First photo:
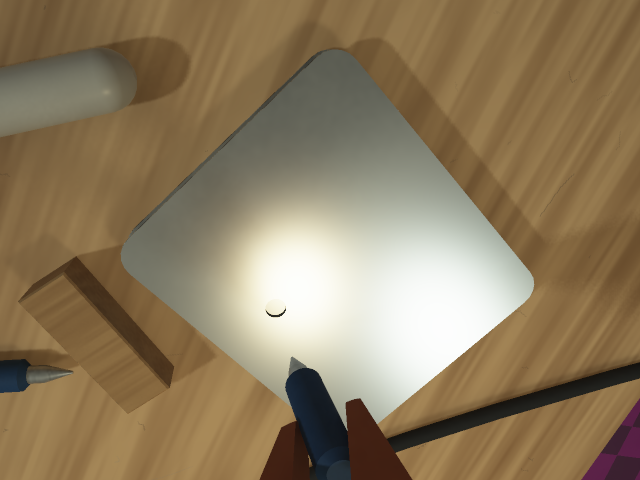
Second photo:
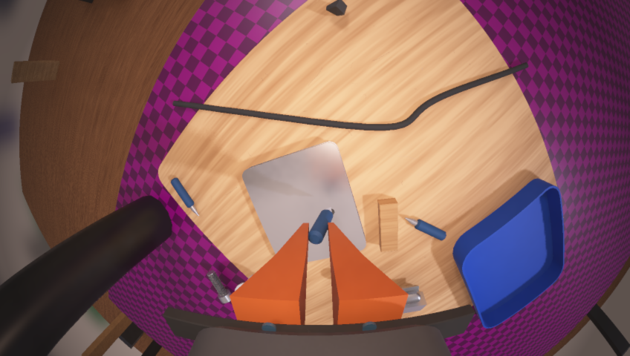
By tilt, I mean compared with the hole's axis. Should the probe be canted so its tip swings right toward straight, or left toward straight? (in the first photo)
Right

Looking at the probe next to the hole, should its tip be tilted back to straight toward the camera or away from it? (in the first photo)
Its tip should be tilted back toward the camera.

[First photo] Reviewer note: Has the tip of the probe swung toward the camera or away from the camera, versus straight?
The tip has swung 2° away from the camera.

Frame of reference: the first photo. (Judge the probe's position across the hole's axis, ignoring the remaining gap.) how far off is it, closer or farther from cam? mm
farther, 10.3 mm

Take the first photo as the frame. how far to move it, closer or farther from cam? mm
closer, 10.3 mm

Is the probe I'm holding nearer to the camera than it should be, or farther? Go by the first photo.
It's farther than it should be.

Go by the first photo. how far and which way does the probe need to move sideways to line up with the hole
2.8 mm left
